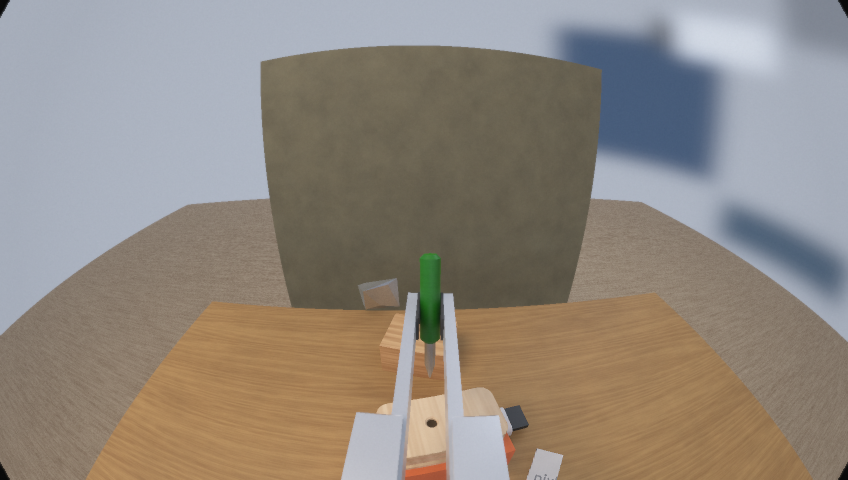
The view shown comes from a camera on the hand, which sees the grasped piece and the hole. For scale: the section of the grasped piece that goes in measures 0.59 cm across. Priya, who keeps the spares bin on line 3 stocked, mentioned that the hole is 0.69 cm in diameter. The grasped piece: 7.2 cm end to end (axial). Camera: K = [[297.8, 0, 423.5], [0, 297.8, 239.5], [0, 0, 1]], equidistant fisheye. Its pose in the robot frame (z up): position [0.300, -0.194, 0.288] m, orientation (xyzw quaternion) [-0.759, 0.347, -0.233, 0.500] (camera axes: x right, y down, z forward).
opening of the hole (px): (431, 422)
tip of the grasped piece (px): (429, 377)
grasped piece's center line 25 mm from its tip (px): (430, 339)
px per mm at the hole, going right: 1.6
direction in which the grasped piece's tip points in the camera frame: [0.00, 1.00, 0.09]
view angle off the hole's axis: 32°
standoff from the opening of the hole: 31.8 mm
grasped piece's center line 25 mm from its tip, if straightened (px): (430, 346)
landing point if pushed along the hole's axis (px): (428, 407)
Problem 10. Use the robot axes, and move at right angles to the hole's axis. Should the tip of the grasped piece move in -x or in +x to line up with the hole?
-x
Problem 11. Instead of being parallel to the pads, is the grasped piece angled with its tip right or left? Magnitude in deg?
1° right
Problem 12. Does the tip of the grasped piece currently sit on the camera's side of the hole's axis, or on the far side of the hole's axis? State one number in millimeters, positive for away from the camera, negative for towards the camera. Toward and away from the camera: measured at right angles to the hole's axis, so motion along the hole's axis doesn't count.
11.6
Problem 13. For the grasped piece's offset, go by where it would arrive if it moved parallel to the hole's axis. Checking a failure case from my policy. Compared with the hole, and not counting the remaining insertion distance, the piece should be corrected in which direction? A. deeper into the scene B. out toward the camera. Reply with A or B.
B
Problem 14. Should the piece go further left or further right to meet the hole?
right
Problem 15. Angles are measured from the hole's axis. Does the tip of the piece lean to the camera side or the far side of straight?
It leans to the camera side, by 18°.
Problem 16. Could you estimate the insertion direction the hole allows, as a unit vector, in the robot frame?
[0.00, 0.00, -1.00]
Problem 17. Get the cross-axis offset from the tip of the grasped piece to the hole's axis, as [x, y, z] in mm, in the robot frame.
[-7.7, -8.9, 0.0]
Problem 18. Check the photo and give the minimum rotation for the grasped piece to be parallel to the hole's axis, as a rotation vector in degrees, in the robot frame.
[12, -13, 0]
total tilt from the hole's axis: 18°
